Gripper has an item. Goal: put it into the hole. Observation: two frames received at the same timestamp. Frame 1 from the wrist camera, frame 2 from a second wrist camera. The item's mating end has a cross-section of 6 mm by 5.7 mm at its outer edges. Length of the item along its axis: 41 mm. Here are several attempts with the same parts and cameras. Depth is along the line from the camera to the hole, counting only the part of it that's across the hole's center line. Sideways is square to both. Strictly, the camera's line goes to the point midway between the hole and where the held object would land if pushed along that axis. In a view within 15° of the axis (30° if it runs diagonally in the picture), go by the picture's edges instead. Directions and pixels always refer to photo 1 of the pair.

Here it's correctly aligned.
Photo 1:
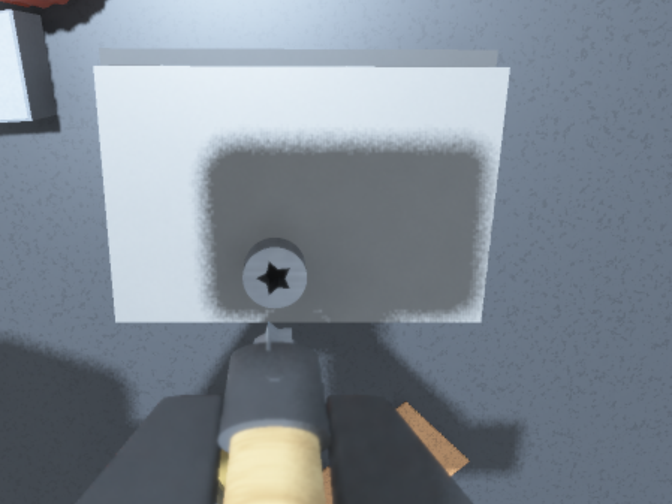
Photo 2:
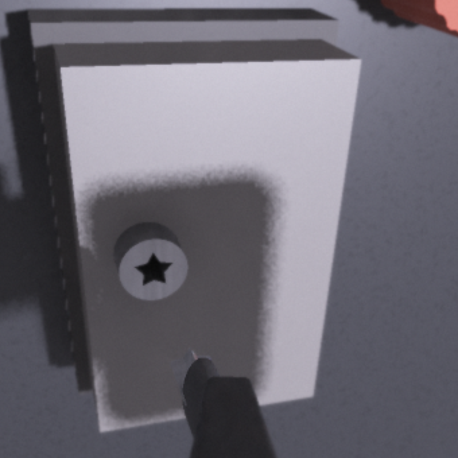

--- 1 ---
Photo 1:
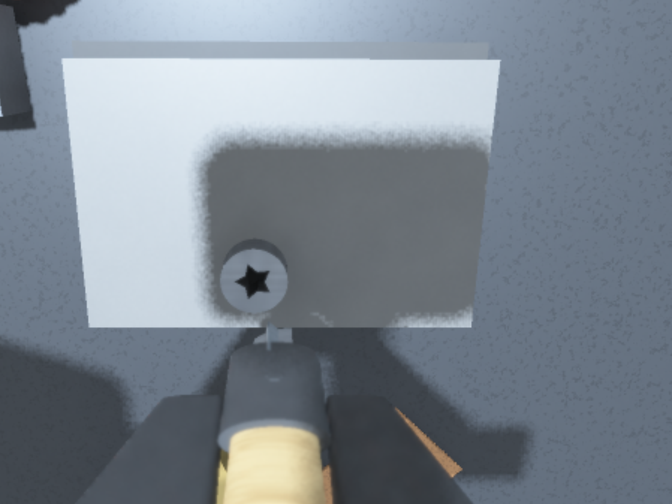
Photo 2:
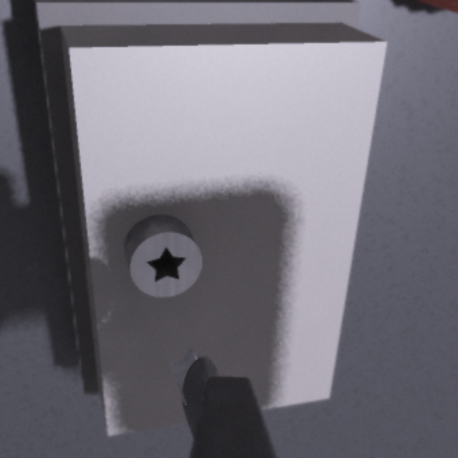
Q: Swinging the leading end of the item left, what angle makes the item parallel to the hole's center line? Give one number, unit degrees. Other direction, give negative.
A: 0

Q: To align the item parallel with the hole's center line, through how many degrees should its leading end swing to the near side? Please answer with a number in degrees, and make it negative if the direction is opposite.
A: 0

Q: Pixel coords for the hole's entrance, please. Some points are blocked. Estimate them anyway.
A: (254, 281)

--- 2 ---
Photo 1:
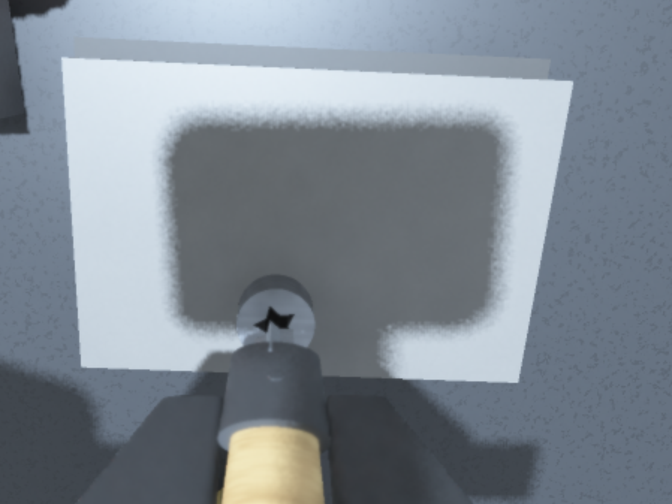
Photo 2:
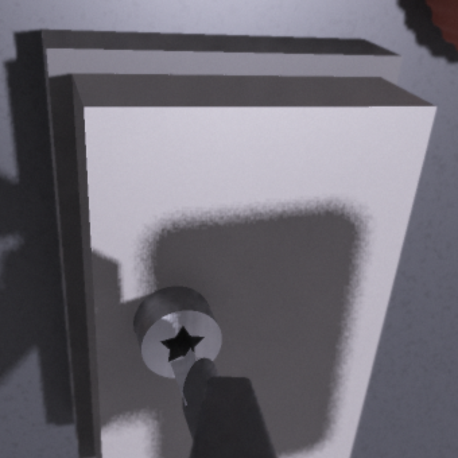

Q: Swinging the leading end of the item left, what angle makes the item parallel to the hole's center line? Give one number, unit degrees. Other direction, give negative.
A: 0

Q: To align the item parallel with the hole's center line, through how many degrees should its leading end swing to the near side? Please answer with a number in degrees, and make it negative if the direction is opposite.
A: 0

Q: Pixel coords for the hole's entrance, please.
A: (275, 325)

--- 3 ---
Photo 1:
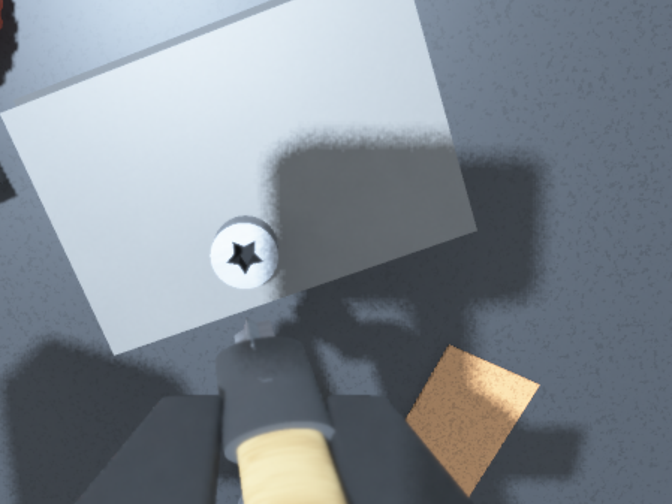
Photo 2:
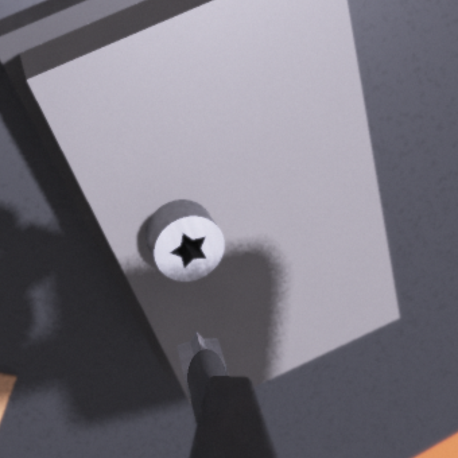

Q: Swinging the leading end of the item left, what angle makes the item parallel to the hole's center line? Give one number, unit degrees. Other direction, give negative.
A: -8

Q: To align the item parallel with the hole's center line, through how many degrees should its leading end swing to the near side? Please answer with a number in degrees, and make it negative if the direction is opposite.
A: -4

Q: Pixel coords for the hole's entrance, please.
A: (244, 256)

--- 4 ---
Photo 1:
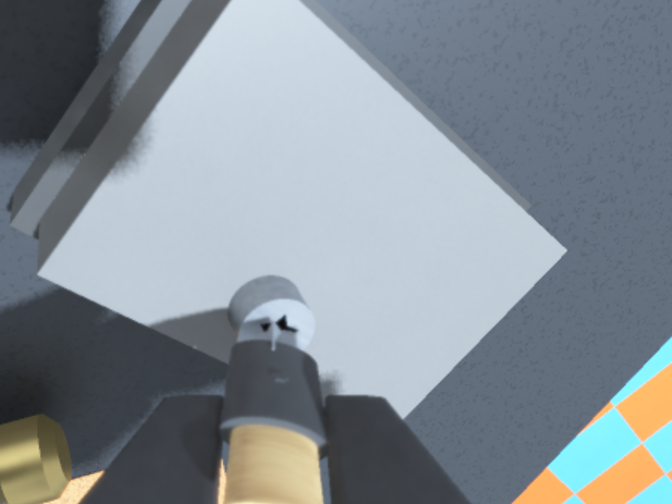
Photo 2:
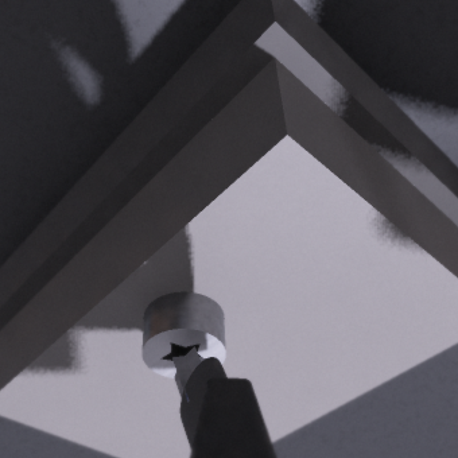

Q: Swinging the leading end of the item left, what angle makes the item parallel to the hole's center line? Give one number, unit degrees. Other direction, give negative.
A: 10

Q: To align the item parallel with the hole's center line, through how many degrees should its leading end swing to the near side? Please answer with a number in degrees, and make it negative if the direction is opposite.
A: 18

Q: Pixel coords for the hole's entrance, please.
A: (277, 332)

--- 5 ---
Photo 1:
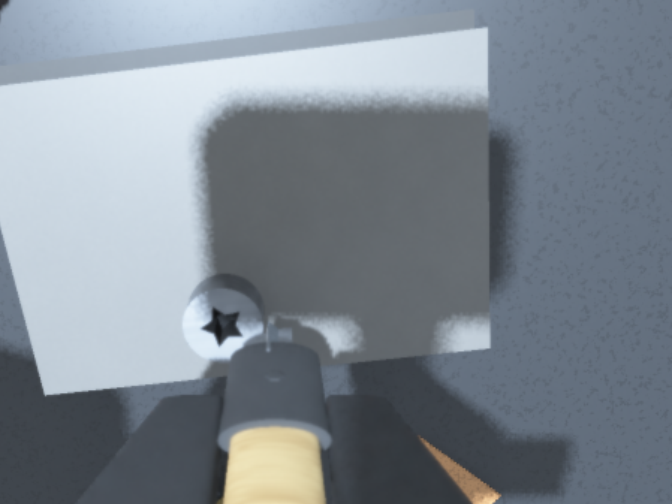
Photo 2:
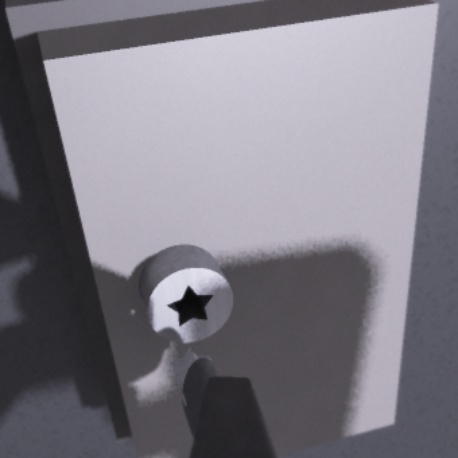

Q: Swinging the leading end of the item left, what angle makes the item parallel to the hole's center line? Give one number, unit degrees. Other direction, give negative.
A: 0

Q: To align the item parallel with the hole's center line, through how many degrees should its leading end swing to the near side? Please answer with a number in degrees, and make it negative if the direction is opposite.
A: 0

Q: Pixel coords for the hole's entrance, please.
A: (222, 326)
